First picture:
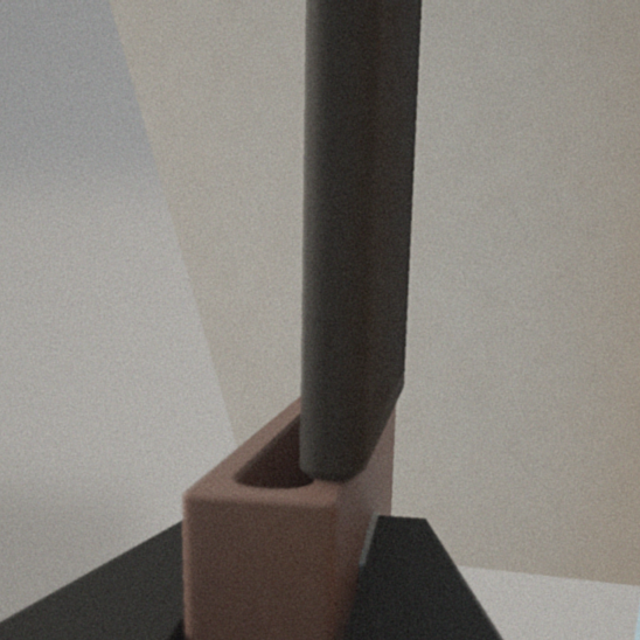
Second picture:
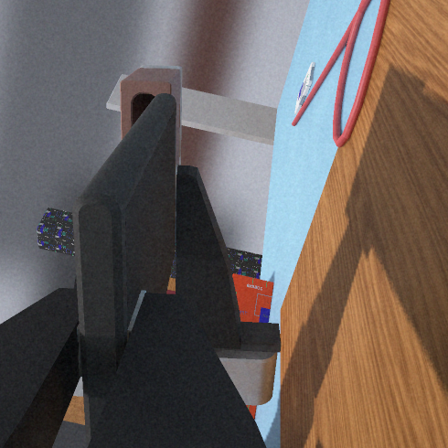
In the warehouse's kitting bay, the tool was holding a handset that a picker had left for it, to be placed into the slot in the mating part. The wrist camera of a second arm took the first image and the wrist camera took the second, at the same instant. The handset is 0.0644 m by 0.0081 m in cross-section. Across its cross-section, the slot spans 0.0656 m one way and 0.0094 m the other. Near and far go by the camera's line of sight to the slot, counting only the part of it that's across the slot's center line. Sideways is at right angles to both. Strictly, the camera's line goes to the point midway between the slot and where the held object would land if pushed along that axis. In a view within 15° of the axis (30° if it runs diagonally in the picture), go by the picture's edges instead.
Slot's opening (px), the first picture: (321,424)
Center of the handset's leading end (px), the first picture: (364,424)
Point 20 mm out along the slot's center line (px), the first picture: (324,300)
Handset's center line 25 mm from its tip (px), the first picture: (369,269)
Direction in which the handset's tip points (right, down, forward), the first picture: [-0.05, 0.97, 0.23]
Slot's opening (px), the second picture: (146,183)
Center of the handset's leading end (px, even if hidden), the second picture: (164,181)
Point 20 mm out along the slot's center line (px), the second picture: (138,201)
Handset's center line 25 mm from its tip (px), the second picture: (156,204)
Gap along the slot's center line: 0.2 mm
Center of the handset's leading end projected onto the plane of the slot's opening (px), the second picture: (164,181)
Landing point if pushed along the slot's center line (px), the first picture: (364,425)
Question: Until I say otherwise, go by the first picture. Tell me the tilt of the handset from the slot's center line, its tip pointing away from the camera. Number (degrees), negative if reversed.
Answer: 0
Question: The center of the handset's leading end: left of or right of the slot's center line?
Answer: Right
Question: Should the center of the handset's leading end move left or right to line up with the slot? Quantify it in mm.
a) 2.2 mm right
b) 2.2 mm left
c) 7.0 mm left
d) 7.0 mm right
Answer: c
